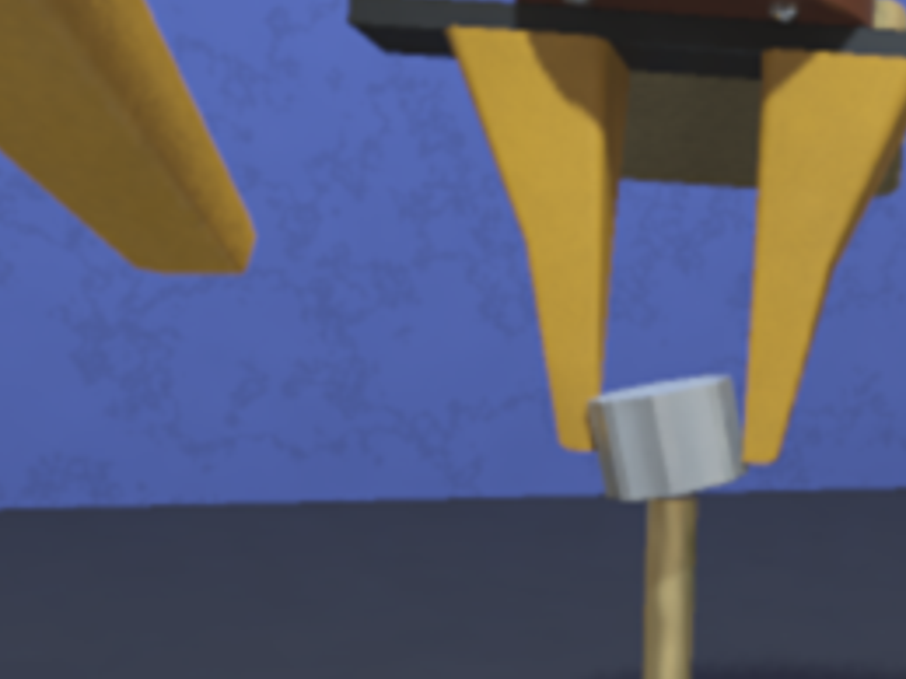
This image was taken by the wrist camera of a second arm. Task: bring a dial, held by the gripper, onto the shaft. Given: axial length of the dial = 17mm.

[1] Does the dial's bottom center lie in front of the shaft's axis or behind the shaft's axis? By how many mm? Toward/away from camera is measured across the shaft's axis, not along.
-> Hard to tell from this view: probably between 15.0 mm in front and 0.0 mm. I'd look again from closer, or from another side.

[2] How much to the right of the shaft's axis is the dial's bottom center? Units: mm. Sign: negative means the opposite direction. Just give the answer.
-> +0.9

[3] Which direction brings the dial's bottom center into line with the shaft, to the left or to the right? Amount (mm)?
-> left, 0.9 mm

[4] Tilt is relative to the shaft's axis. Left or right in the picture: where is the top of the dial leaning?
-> Left

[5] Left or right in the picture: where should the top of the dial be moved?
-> Right
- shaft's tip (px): [672, 496]
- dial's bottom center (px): [678, 485]
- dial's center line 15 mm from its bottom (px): [662, 401]
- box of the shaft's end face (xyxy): [647, 492, 697, 501]
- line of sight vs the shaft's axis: 80 deg
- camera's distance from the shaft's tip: 28.7 cm
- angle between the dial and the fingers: 17 deg
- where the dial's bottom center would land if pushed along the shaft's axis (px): [677, 501]
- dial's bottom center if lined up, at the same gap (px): [673, 480]
